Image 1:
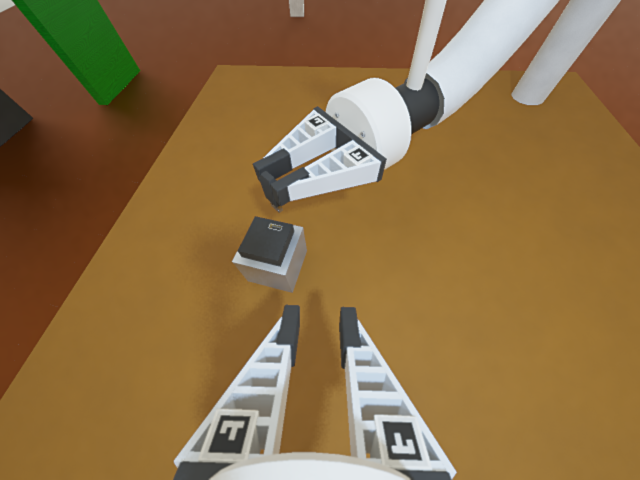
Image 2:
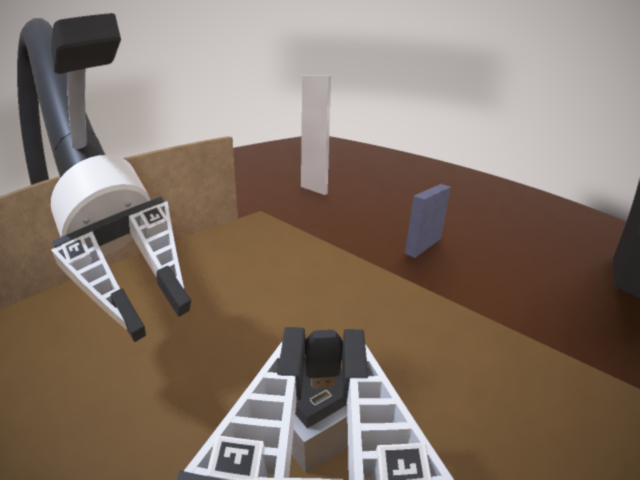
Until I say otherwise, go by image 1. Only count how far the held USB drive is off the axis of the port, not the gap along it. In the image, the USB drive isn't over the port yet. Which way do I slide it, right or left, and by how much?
Left, 7.2 mm
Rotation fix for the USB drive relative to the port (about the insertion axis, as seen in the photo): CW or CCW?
CCW
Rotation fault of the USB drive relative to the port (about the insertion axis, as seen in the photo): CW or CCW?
CW
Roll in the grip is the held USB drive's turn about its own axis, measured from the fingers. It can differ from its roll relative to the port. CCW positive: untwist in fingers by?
-8°
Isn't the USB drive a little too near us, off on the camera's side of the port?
No
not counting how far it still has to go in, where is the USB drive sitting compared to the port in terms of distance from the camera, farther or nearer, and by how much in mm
farther, 3.1 mm
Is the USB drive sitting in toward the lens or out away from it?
out
